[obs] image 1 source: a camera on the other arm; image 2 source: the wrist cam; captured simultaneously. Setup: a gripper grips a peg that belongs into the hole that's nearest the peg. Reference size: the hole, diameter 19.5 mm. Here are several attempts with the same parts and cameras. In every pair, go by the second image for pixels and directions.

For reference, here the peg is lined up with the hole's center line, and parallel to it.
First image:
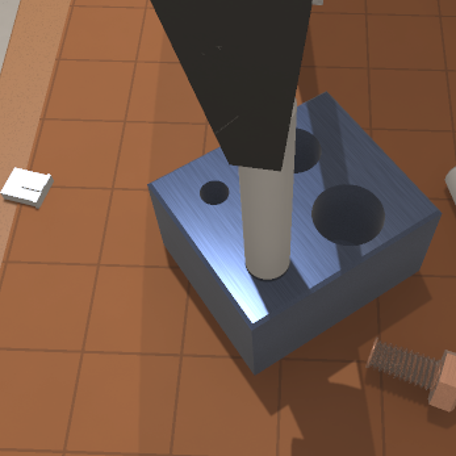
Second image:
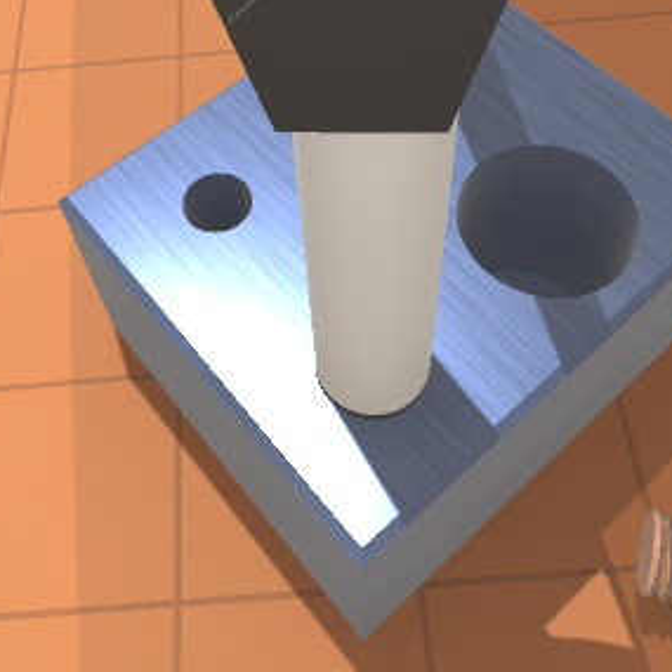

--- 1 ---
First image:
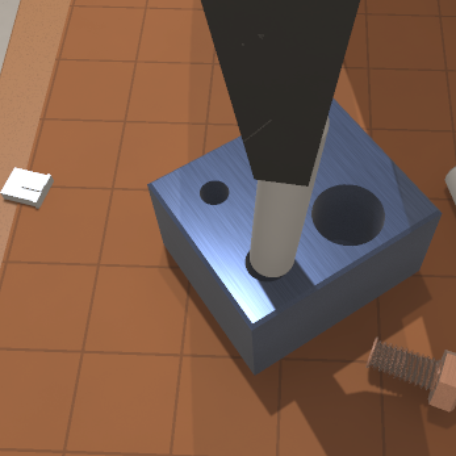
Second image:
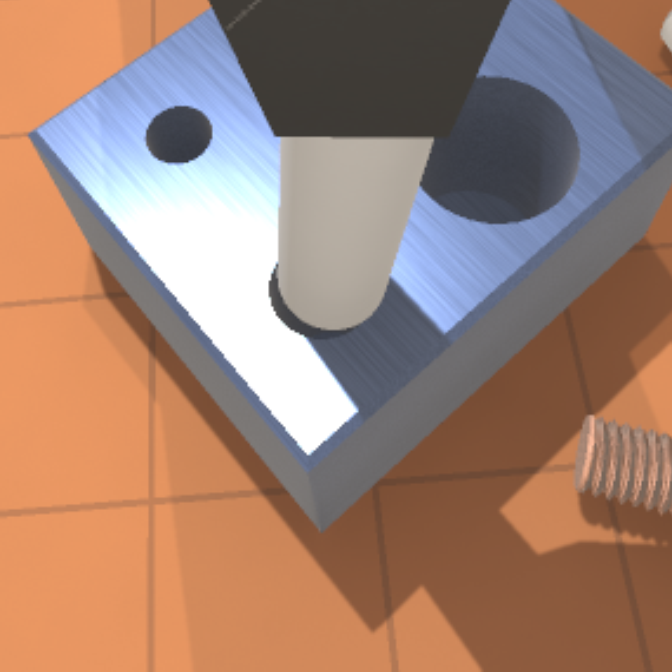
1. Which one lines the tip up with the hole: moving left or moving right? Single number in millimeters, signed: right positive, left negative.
-2

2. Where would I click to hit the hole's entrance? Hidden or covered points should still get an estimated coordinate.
x=322, y=287

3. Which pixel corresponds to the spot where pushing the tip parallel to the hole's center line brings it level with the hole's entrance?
x=332, y=286

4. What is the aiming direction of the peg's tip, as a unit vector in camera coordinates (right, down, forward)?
[0.00, 0.47, 0.88]

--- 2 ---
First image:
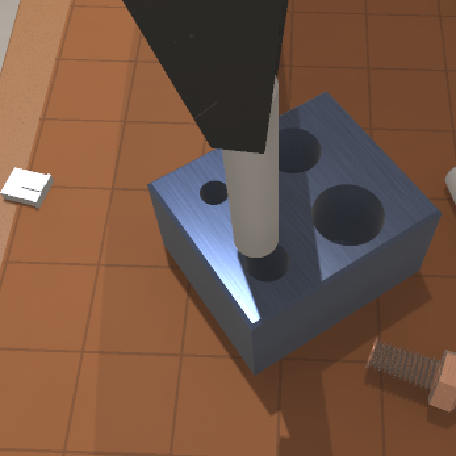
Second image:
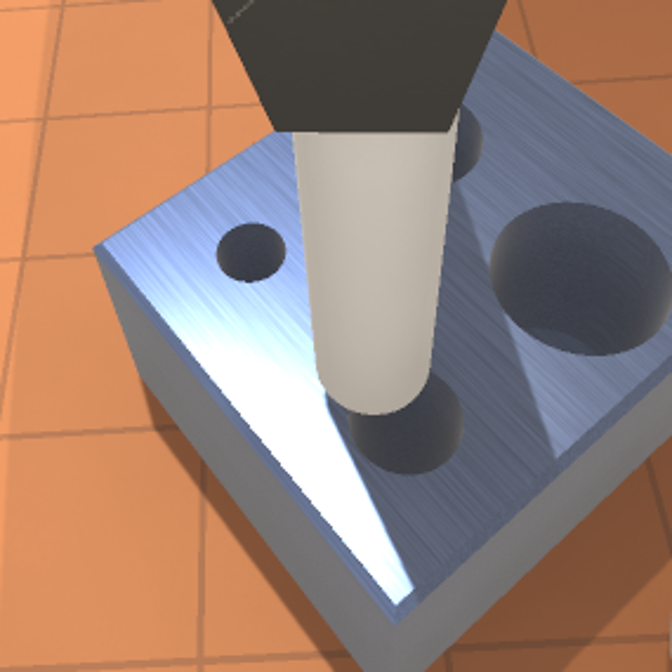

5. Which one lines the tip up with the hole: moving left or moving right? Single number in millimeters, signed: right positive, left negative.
6

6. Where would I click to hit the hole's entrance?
x=405, y=418

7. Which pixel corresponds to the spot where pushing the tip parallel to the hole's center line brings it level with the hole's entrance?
x=371, y=380

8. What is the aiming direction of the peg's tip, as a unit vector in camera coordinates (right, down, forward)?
[0.07, 0.61, 0.79]

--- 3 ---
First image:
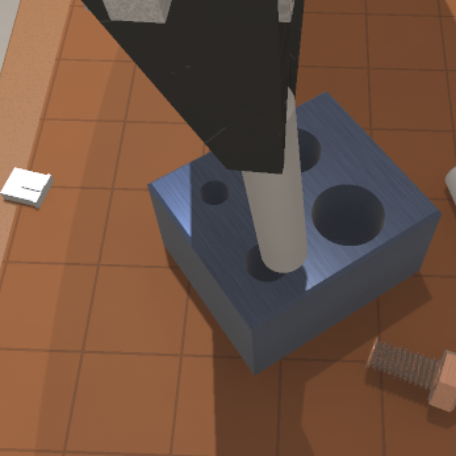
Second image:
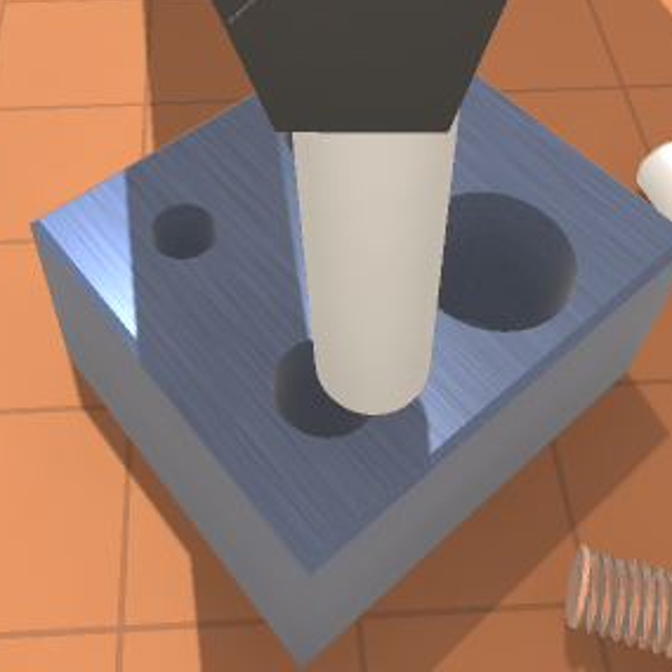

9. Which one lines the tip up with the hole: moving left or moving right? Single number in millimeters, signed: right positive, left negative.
-8

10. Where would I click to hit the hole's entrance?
x=325, y=386

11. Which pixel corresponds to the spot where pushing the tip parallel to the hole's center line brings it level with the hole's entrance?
x=367, y=395

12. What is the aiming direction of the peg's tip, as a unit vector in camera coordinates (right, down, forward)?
[0.07, 0.61, 0.79]
